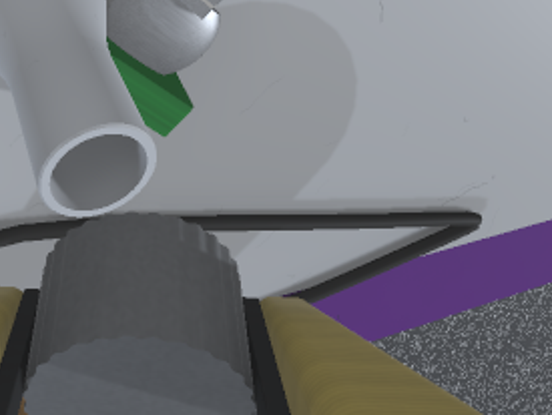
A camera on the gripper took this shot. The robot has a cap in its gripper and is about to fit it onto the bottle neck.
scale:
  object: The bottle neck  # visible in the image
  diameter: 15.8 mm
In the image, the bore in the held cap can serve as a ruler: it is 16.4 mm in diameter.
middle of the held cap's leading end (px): [141, 280]
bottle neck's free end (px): [99, 173]
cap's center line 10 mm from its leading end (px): [139, 374]
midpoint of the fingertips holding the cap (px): [140, 309]
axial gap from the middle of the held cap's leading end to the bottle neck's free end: 14 mm
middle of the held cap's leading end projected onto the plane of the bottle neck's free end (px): [103, 181]

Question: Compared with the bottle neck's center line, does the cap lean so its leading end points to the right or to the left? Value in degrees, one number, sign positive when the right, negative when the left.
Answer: 20

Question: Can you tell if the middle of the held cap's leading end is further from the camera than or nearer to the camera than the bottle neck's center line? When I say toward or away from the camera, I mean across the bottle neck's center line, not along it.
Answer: further

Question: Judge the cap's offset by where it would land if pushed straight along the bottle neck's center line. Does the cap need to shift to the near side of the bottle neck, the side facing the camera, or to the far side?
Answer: near

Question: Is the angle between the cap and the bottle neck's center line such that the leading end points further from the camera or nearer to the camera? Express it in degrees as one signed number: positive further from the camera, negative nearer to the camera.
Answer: 6

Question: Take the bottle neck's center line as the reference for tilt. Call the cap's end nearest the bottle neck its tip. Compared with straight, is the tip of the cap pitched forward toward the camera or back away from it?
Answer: The tip is pitched back away from the camera.
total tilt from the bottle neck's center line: 21 deg
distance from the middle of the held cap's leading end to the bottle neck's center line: 2 mm
